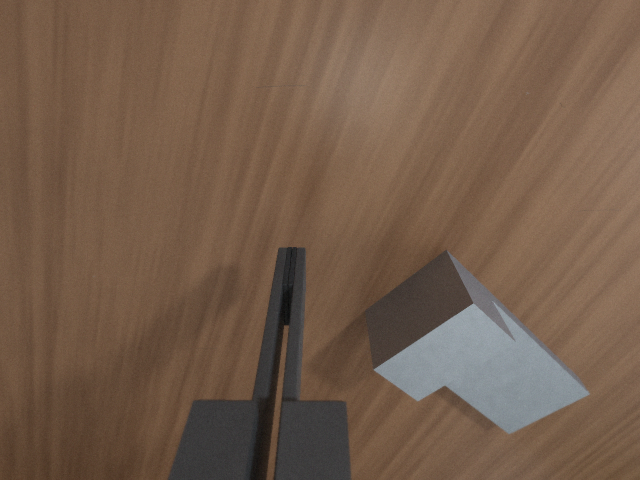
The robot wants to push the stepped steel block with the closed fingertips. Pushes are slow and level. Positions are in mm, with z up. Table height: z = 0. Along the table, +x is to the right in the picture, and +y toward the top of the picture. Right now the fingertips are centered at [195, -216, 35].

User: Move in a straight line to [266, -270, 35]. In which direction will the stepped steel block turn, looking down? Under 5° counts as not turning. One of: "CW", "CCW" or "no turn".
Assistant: no turn

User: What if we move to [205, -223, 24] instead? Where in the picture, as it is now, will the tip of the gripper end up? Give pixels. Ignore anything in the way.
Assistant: [317, 266]
